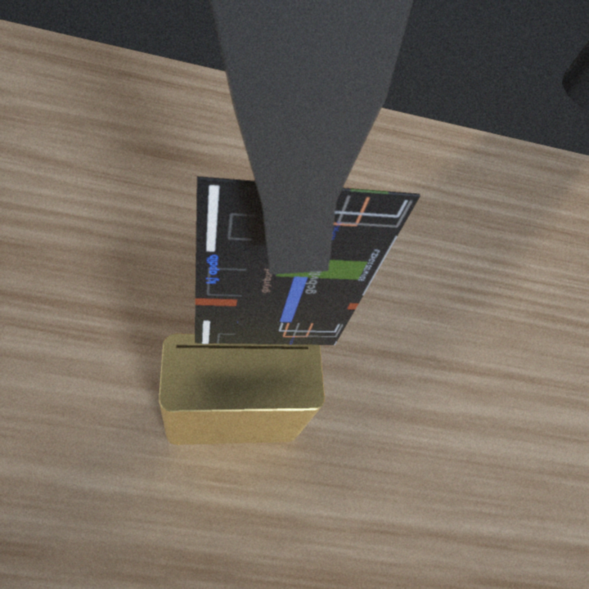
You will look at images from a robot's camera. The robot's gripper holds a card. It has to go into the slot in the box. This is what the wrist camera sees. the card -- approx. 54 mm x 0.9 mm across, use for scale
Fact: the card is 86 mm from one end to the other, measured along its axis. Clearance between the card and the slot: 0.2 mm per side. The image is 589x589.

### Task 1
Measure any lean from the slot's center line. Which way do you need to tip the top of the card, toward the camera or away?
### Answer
toward

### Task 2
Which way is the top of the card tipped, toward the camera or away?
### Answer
away

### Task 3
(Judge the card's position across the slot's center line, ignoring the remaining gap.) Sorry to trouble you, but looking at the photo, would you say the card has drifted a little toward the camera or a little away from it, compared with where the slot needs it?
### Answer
toward

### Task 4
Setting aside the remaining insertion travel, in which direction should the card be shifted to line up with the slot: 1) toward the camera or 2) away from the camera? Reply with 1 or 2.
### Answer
2

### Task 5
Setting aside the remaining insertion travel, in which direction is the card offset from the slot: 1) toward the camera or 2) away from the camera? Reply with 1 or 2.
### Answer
1

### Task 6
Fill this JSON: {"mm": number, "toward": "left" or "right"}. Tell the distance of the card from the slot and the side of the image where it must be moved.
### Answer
{"mm": 8, "toward": "left"}
